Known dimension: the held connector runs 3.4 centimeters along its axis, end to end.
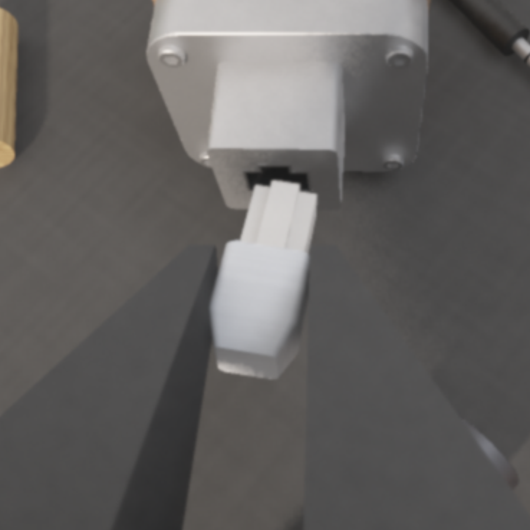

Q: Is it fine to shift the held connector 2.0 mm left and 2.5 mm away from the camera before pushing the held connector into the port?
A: No. Tilt the held connector's rear end 7.4 degrees right and 7.5 degrees away from the camera, pivoting on its tip. Roll it 3.8 degrees counterclockwise, as seen from its rear end. Then make that move, and push it straight in.

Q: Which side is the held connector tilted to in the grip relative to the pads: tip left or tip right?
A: right
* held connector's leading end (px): (286, 199)
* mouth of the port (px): (277, 181)
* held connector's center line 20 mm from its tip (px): (264, 289)
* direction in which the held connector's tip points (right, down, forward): [0.17, -0.85, 0.50]
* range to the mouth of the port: 14.4 cm
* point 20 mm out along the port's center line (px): (269, 275)
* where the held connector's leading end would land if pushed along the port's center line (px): (288, 175)
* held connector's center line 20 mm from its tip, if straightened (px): (278, 297)
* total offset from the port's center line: 3.2 mm
